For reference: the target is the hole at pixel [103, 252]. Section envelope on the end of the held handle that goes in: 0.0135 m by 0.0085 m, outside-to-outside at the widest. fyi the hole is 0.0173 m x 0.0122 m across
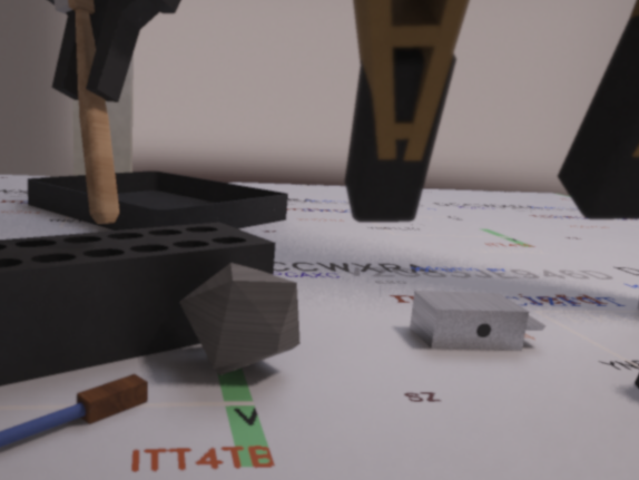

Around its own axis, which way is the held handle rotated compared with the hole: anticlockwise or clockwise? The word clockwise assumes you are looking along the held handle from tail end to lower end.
anticlockwise
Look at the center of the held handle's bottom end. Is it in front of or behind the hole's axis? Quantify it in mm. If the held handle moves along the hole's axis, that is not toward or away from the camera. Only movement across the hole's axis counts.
9 mm behind
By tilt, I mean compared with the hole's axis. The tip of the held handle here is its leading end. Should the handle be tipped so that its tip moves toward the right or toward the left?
Its tip should move toward the left.
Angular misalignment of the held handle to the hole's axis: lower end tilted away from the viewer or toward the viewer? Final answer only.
toward
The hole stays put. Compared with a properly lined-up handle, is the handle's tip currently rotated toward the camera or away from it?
The tip is rotated 17° toward the camera.
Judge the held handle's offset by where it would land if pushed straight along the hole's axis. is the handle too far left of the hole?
no
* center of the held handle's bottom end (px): [105, 223]
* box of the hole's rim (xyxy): [82, 248, 124, 257]
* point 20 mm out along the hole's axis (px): [103, 204]
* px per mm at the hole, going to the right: 2.5
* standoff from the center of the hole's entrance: 11 mm
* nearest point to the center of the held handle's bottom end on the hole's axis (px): [103, 227]
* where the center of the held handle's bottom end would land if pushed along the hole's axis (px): [105, 247]
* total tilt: 18 degrees
